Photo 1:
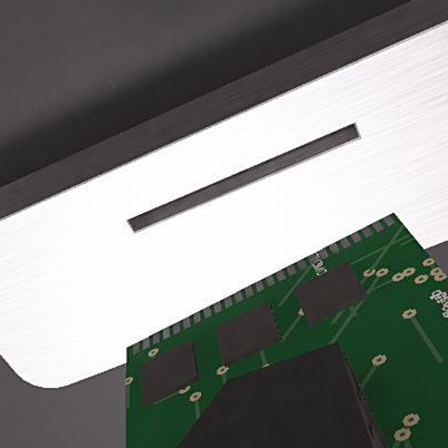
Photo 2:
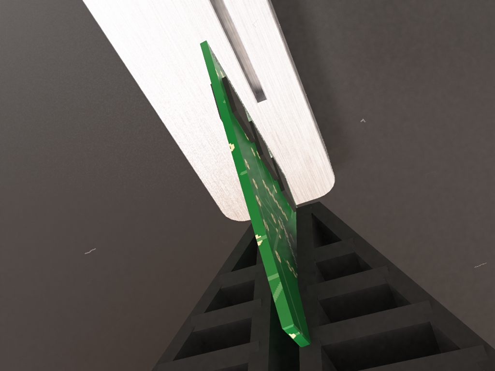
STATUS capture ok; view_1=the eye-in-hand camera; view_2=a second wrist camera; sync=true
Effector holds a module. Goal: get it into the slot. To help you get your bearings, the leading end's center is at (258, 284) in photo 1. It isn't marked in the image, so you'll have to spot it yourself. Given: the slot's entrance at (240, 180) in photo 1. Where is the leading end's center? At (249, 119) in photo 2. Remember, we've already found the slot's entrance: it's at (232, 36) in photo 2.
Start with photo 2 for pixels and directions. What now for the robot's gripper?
Tilt the module's rear end 7.9 degrees left and 5.2 degrees toward the camera, pivoting on its leading end. Move the module 1.8 mm left and 1.0 mm toward the camera. Then slide it straight in.
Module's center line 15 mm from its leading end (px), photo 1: (272, 327)
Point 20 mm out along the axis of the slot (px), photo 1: (246, 228)
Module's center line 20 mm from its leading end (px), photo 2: (268, 177)
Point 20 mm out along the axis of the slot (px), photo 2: (236, 70)
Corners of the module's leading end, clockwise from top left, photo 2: (200, 45), (207, 41), (284, 174), (279, 176)
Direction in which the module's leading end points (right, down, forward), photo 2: [-0.22, -0.73, 0.64]
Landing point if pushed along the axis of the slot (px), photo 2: (238, 38)
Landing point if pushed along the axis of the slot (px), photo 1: (244, 172)
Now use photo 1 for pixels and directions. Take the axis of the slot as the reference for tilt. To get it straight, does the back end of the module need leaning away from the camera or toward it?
Away from the camera
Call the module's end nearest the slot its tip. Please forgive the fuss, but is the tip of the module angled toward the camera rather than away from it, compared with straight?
No
